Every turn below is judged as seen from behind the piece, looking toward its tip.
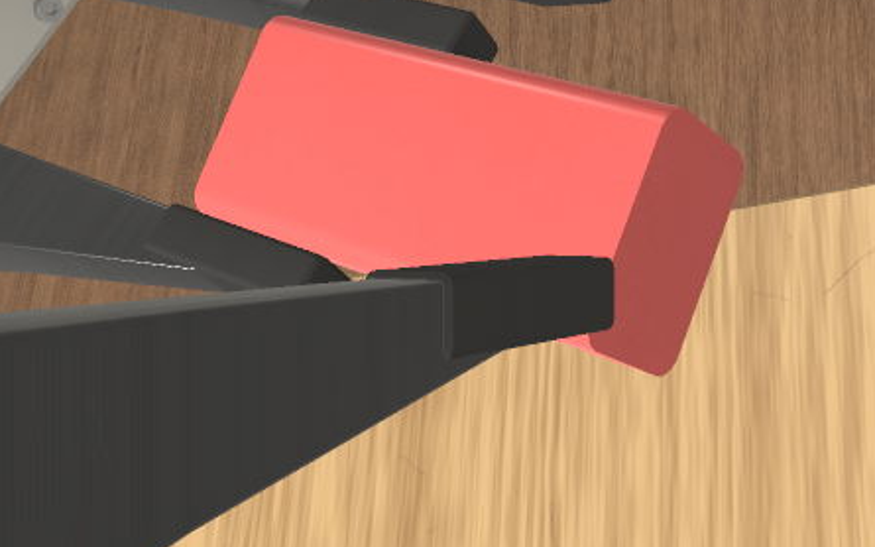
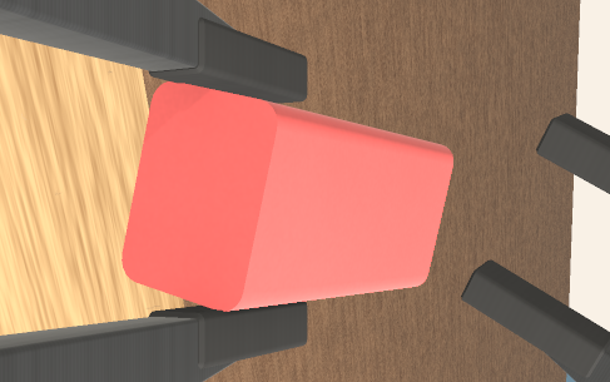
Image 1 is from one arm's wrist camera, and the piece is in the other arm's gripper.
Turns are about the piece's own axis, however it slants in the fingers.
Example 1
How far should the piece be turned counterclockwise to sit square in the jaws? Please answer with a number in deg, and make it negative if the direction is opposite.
14
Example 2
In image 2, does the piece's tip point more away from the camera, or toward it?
Away
